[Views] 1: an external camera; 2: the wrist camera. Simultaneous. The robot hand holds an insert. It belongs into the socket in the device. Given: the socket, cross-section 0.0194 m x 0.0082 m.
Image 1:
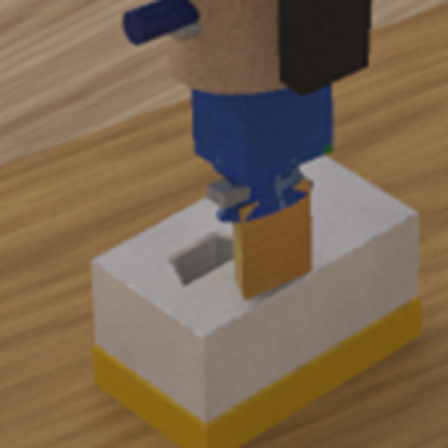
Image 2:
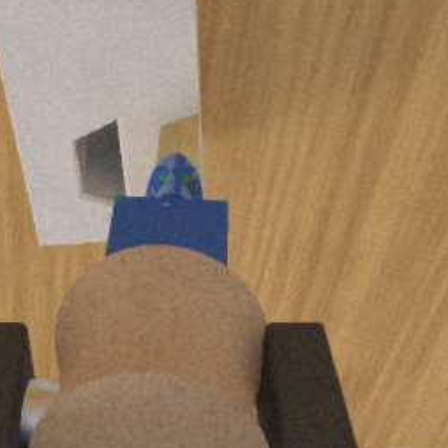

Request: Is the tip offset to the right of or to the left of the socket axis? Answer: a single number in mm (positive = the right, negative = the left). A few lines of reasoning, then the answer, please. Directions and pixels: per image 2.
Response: Tip at (179, 152), socket at (100, 168)
Gap along the axis ≈ 0.6 mm
Pushed straight in, it lands at (179, 150)
Its miss has a component of 78.4 px to the right
Scale that way ≈ 5.38 px/mm
Offset = 78.4 / 5.38 = 14.6 mm
Answer: 14.6

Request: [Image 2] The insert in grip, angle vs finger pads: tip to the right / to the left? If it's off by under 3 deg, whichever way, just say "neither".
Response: Right

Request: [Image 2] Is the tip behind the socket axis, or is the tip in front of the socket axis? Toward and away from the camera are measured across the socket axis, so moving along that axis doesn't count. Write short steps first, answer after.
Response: Image 2: tip at (179, 152), socket at (100, 168)
Image 1: tip at (267, 279), socket at (207, 254)
Let g be the gap along the axis, d the offset away from image 2's camera, and s the offset to the right in image 2
s ≈ 14.6 mm
In image 2 it looks -3.8 mm out along the axis: 0.59 g + 0.81 d - 0.06 s = -3.8
In image 1 it looks -5.2 mm out along the axis: 0.8 g - 0.35 d - 0.49 s = -5.2
Solving: g = 0.7 mm, d = -4.1 mm
Answer: In front

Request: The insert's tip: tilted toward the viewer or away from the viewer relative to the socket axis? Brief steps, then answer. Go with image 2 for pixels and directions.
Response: Tip at (179, 152)
50 mm back along its center line: (161, 345)
If it were straight, that would be at (188, 356)
The difference has a component of 9.9 px toward the viewer
At about 4.67 px/mm, that's 9.9 / 4.67 = 2.1 mm
Its back end leans asin(2.1 / 50) = 2° that way, so its tip points away from the viewer
Answer: Away

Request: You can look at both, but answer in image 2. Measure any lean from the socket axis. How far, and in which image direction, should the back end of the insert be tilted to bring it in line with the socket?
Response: 4° to the right

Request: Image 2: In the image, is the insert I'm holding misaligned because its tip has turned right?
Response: Yes

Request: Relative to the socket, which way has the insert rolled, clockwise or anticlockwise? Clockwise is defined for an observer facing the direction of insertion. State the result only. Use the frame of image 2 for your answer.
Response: Clockwise
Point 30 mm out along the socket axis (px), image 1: (203, 131)
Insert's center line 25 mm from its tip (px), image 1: (264, 170)
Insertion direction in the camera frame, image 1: [0.04, 0.87, 0.48]
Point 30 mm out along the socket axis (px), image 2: (94, 278)
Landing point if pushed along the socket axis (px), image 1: (267, 281)
